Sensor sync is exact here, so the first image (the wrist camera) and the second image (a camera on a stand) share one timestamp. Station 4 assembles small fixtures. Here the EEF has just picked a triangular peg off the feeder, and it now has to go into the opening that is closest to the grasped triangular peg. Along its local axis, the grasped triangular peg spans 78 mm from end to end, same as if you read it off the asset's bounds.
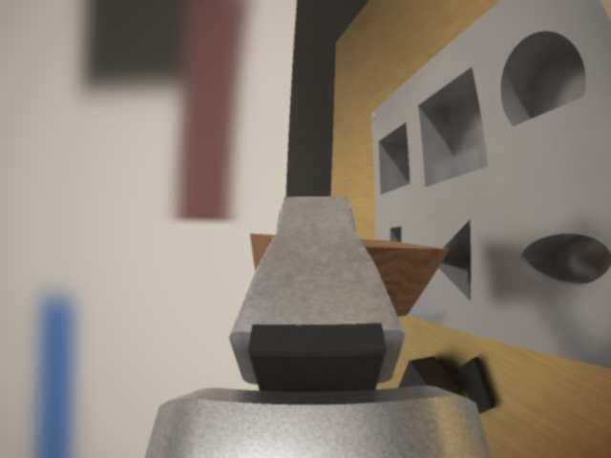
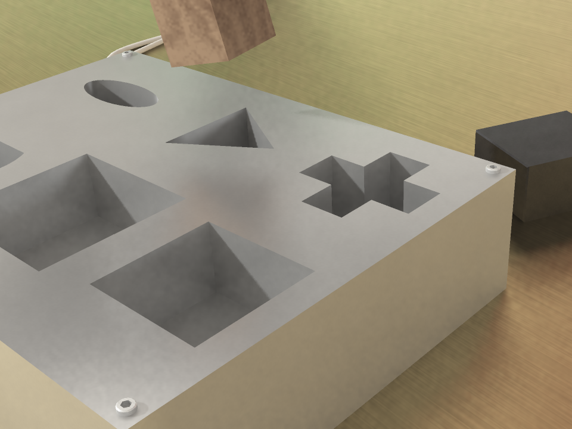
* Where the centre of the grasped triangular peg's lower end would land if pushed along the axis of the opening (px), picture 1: (457, 266)
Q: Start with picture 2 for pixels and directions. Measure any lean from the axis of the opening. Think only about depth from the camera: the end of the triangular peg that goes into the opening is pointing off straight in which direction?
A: Toward the camera
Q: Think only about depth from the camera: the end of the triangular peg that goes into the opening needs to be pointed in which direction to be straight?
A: Away from the camera
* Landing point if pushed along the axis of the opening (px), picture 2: (232, 128)
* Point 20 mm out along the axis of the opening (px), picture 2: (223, 83)
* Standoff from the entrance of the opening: 30 mm
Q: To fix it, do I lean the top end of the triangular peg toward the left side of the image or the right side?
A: Right side
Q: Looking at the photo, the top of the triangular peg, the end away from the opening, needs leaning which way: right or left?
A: right
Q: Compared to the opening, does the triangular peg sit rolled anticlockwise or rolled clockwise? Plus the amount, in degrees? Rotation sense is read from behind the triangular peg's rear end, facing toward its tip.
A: 37 degrees clockwise
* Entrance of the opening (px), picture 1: (456, 260)
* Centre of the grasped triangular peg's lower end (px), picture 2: (225, 54)
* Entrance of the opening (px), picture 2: (228, 132)
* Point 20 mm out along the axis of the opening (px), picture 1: (427, 261)
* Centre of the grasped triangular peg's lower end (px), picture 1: (412, 268)
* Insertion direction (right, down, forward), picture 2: [0.05, 0.87, 0.49]
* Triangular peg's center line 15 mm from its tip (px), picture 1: (392, 269)
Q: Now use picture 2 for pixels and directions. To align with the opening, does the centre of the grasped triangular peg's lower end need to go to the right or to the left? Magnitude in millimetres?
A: 2 mm left
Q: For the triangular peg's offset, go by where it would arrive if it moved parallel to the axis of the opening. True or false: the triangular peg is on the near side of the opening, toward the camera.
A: False
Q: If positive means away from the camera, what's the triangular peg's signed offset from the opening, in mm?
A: +3 mm
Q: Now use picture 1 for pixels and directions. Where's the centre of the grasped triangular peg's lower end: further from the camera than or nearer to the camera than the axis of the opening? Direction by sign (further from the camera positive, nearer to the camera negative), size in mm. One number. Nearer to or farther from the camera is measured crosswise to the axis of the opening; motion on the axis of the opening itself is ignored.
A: -1
